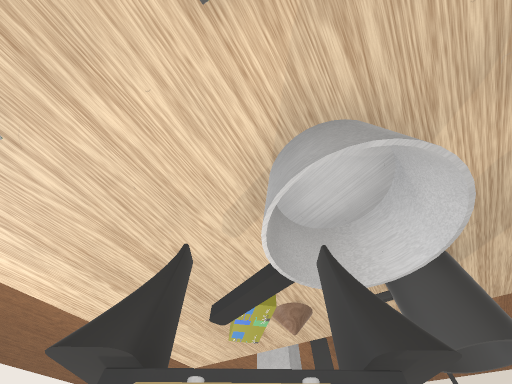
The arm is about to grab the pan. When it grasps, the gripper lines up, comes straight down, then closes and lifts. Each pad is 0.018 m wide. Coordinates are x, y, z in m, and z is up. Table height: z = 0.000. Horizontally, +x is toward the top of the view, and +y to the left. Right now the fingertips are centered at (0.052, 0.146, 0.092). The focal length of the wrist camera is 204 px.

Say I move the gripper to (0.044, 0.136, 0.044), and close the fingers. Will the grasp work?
Yes.

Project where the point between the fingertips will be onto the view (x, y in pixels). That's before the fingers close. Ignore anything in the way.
(268, 211)

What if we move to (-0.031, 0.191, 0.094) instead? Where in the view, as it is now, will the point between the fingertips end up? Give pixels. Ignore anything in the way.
(198, 324)

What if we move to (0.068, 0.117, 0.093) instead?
(310, 235)

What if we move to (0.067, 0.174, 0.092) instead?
(202, 234)

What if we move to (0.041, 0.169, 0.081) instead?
(219, 251)

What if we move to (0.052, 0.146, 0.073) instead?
(255, 230)

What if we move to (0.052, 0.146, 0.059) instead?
(255, 216)

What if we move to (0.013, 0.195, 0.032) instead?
(203, 228)

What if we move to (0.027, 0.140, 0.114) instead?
(265, 314)
